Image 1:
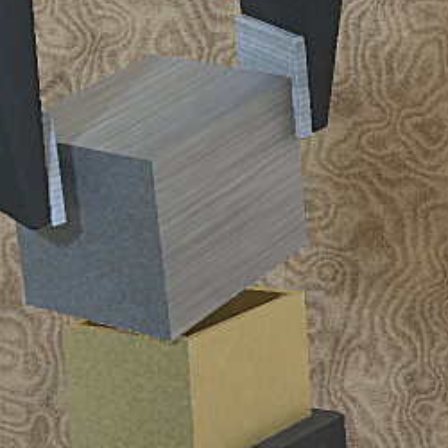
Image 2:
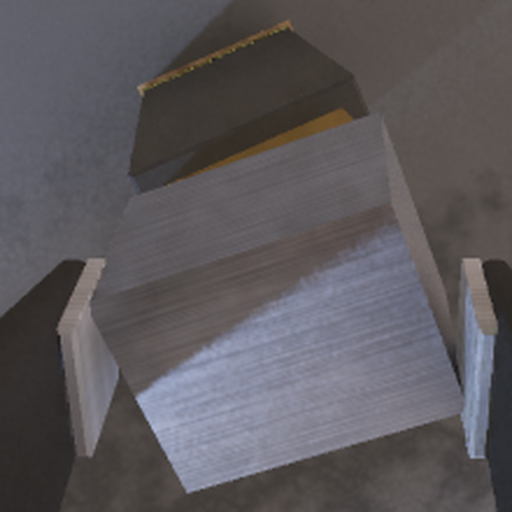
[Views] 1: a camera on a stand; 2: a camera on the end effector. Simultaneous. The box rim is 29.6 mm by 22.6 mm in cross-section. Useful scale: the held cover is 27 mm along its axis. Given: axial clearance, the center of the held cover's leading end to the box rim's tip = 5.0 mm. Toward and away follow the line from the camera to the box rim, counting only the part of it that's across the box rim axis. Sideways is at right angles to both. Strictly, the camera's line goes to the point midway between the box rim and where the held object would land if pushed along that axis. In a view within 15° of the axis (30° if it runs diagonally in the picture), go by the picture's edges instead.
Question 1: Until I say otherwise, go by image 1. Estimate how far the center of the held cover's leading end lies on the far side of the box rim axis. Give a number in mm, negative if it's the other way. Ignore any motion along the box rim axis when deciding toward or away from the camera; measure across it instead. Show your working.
Image 1: leading end at (170,274), box rim at (186,308)
Image 2: leading end at (290,244), box rim at (295,248)
Let g be the gap along the axis, d the offset away from image 1's camera, and s the offset to the right in image 1
s ≈ -2.0 mm
In image 1 it looks 5.2 mm out along the axis: 0.97 g + 0.24 d = 5.2
In image 2 it looks -0.3 mm across the axis (right is positive): 0.77 d + 0.64 s = -0.3
Solving: g = 5.0 mm, d = 1.3 mm
=> 1.3
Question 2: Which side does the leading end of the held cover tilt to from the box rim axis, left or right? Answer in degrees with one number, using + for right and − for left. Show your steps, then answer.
Leading end at (170,274)
20 mm back along its center line: (156,151)
If it were straight, that would be at (161,142)
The difference has a component of 5.3 px left
At about 6.87 px/mm, that's 5.3 / 6.87 = 0.8 mm
Its rear end leans asin(0.8 / 20) = 2° that way, so its leading end points right
=> 2
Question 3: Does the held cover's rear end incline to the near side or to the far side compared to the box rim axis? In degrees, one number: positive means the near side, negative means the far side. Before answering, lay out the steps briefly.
If it were straight, the held cover would be seen about 77° from end-on
It's seen about 64° from end-on
Its rear end leans 77 - 64 = 13° to the near side, so its leading end points to the far side
=> 13
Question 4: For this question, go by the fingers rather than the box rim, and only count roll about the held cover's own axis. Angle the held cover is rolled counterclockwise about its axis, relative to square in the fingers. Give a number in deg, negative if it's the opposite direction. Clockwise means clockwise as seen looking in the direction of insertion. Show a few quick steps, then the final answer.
Across its leading end, its midline runs from (101,258) to (243,292)
Square in the fingers, that would run from (124,247) to (219,304)
So it's rolled about 20° counterclockwise
=> 20
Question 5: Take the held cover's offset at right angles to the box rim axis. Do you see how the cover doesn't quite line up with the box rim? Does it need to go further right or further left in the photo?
It needs to go further right.
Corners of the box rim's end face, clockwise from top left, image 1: (62,326), (185,280), (304,291), (187,340)
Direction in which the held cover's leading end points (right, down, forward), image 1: [0.06, 0.94, 0.33]
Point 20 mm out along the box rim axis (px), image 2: (314,296)
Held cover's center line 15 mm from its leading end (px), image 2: (286,301)
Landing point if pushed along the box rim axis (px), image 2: (286,234)
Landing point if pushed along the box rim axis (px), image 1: (172,307)
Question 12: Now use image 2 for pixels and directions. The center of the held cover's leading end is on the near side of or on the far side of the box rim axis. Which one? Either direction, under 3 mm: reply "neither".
neither
